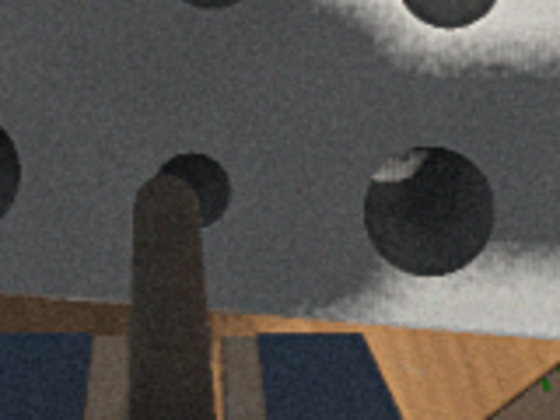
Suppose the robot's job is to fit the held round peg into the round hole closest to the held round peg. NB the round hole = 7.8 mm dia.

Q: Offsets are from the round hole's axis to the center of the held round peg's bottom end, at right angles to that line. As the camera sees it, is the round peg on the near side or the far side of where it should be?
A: the near side
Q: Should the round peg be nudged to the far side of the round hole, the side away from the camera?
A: Yes
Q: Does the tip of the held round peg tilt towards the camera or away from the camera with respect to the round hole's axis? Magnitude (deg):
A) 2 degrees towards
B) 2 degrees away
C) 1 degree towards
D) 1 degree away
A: A
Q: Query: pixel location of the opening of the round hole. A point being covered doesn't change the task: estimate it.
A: (192, 192)
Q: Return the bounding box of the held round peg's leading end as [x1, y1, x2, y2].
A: [133, 175, 199, 239]
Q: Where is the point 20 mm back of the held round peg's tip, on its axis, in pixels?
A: (169, 321)
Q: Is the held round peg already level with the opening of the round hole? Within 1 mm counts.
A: no
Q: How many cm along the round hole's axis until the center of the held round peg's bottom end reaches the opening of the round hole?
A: 1.34 cm
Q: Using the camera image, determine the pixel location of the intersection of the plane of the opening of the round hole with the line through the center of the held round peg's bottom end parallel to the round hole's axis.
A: (167, 154)
